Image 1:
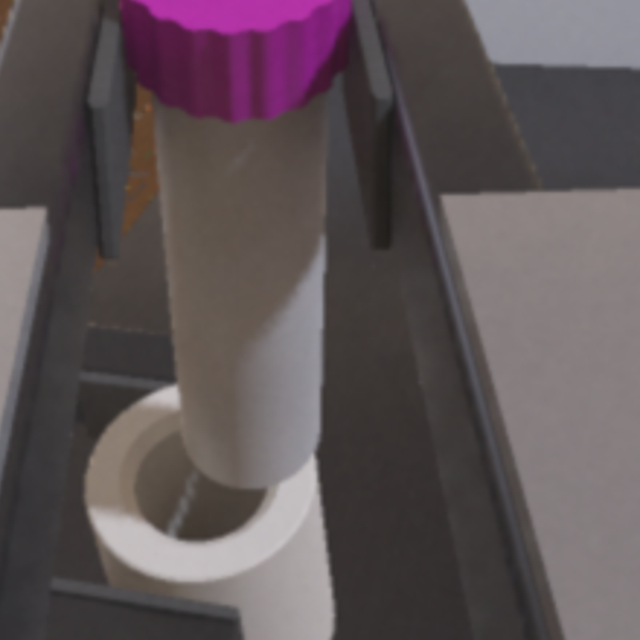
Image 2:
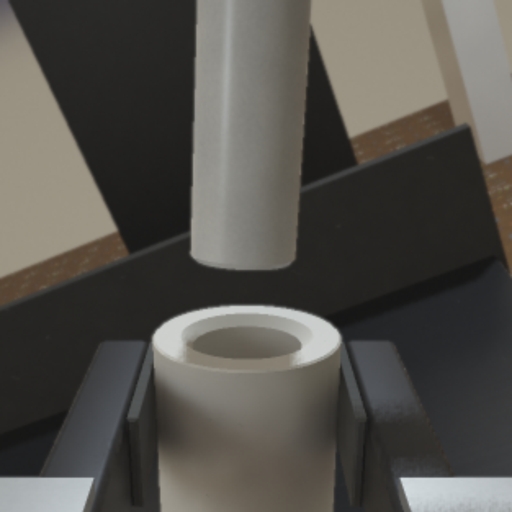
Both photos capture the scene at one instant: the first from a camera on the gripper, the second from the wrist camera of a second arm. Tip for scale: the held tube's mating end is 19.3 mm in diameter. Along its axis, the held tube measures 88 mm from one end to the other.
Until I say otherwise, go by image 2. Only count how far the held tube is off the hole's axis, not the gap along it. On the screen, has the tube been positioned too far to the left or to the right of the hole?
It has been positioned too far to the left.

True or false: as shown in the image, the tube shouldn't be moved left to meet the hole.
True

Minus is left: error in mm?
-0.8 mm

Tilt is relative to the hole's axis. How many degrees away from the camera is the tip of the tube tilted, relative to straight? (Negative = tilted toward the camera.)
-5.4°

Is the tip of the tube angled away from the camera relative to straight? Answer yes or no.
no

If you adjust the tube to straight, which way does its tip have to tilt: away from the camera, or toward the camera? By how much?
Away from the camera, 5.4 degrees

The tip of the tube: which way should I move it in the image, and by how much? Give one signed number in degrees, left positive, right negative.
-2.7°

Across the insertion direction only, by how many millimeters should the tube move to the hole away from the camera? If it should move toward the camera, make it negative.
-8.7 mm
